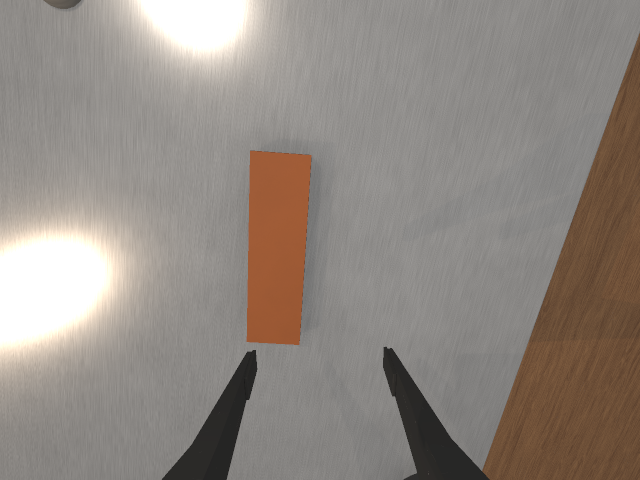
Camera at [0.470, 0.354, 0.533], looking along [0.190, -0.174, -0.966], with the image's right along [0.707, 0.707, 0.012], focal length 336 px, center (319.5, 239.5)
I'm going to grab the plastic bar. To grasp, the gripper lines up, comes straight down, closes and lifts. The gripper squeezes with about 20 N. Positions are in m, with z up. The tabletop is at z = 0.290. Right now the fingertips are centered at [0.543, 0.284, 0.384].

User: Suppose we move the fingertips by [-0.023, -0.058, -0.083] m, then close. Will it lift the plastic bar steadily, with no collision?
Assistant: No

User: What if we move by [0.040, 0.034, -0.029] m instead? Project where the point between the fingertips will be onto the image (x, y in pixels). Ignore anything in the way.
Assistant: [407, 334]

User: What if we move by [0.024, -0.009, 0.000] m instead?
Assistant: [339, 397]

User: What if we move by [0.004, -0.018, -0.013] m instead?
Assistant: [301, 369]

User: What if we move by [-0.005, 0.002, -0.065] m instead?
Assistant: [315, 295]

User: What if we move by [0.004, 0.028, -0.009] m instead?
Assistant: [364, 319]

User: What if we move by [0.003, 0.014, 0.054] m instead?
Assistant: [357, 431]

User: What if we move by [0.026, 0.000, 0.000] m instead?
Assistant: [354, 388]

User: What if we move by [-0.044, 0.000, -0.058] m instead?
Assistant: [271, 263]
